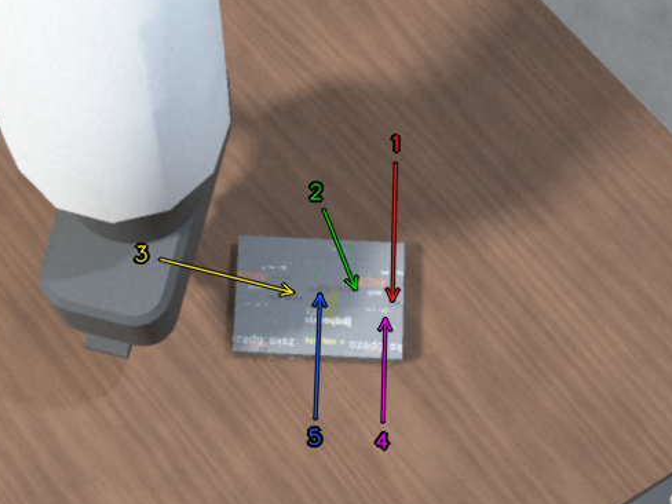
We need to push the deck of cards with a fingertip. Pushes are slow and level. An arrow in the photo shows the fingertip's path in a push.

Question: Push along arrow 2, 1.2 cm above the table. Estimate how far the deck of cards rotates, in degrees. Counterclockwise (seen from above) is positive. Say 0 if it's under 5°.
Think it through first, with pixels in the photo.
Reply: The push goes from [323, 209] to [355, 288].
In the photo, it goes mostly down.
The center of mass is at [318, 300].
The push's line passes right of the center of mass.
Pushing down, right of the center of mass, turns it clockwise.
Answer: -31
